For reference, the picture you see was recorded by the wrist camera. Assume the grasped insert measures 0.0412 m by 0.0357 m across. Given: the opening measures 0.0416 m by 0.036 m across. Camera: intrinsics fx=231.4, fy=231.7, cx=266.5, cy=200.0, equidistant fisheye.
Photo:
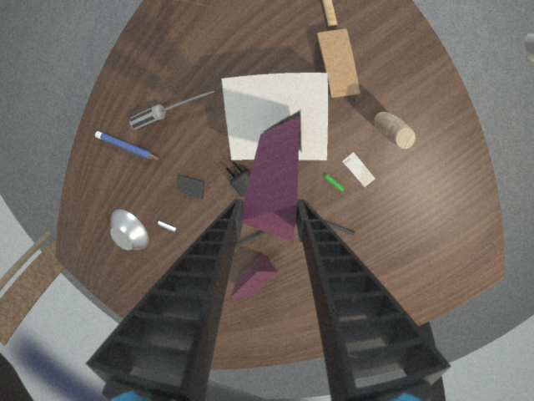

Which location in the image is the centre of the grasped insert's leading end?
[285, 134]
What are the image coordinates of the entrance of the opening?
[287, 131]
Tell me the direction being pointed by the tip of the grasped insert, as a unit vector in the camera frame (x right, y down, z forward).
[0.12, -0.76, 0.64]
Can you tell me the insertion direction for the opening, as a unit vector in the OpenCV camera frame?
[0.17, -0.51, 0.84]
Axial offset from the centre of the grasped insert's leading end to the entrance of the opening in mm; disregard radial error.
Unclear from nearly end-on: about 0 to 18 mm. A side view would help.
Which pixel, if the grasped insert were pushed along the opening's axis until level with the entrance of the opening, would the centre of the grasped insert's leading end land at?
[286, 132]
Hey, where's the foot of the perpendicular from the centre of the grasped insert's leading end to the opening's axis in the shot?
[287, 133]
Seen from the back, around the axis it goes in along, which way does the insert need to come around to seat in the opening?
Counterclockwise
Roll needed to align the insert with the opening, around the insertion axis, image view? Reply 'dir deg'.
ccw 4
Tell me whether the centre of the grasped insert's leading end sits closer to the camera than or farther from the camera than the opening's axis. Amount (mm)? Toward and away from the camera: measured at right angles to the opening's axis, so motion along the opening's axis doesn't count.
1.5 mm farther
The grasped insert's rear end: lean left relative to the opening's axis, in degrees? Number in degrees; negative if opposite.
-8
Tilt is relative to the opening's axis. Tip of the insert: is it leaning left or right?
Left.
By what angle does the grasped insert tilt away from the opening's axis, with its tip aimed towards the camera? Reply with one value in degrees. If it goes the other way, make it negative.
17
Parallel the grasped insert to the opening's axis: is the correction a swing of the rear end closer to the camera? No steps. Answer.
Yes
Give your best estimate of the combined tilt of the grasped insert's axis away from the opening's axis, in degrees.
18
